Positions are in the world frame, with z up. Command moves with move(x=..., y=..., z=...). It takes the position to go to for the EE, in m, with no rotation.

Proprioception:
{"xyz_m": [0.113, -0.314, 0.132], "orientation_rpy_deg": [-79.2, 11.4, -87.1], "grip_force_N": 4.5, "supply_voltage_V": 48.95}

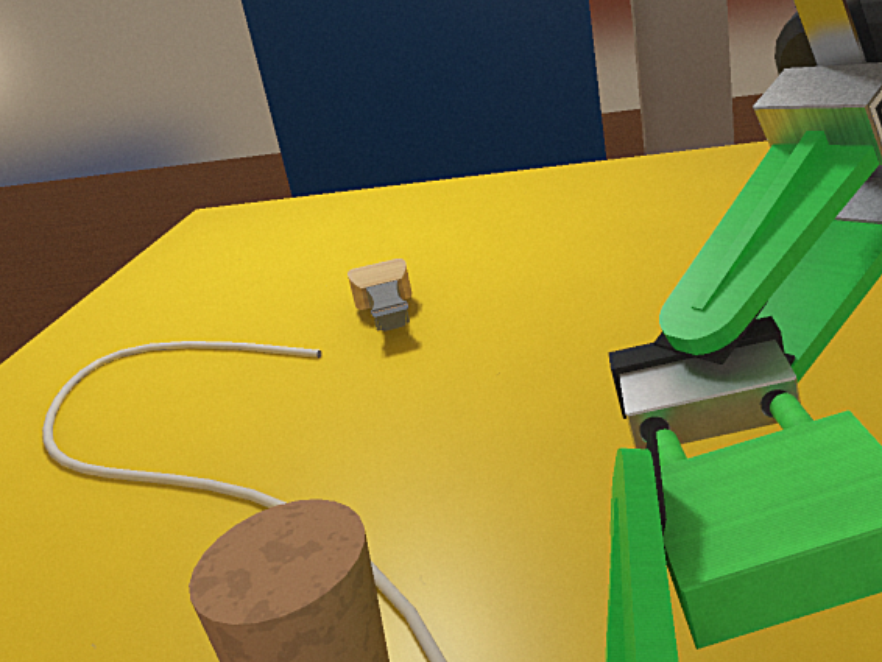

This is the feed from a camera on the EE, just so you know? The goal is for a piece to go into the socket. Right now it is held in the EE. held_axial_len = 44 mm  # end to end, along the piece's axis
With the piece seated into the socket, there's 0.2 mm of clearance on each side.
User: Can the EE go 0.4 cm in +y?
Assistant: move(x=0.113, y=-0.310, z=0.132)
